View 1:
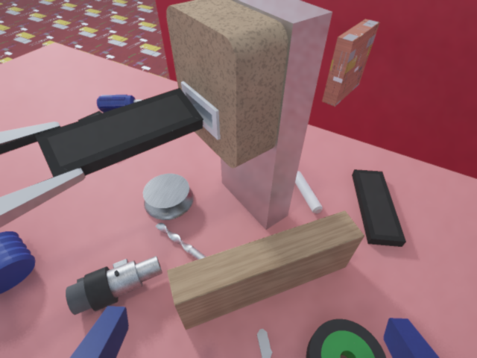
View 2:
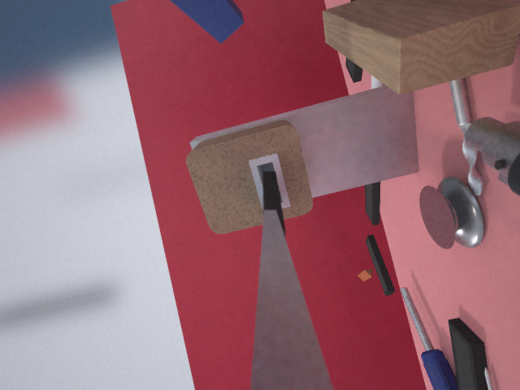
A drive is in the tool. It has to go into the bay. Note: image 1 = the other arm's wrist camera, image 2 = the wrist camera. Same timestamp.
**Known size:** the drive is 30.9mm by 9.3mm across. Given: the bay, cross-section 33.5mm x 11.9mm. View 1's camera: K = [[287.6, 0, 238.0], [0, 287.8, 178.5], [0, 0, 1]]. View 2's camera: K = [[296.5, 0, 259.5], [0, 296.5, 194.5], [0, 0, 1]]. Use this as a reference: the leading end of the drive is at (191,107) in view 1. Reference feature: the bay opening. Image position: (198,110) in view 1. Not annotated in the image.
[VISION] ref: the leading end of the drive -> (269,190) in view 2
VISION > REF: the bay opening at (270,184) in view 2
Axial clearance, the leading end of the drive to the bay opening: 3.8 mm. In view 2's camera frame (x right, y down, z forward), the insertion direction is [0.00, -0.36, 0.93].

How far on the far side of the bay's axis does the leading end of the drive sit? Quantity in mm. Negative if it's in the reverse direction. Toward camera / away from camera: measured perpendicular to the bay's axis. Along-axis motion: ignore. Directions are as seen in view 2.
4
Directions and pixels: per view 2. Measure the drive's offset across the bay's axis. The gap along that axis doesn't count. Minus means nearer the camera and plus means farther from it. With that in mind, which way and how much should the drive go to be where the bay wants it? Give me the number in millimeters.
-4 mm
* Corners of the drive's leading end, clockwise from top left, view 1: (179,87), (203,118), (202,128), (180,97)
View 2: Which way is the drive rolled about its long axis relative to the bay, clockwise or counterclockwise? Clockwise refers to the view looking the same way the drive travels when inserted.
Clockwise
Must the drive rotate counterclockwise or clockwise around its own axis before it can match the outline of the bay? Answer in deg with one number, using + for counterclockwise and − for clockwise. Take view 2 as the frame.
15
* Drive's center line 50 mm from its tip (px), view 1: (117,134)
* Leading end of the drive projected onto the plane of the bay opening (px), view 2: (269,189)
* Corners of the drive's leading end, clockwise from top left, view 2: (263,171), (275,171), (274,209), (262,209)
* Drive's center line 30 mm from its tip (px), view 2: (270,207)
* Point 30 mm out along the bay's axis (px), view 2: (271,199)
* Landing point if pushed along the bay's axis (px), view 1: (196,105)
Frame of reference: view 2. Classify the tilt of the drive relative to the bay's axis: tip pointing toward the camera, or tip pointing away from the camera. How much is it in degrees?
Toward, 1°
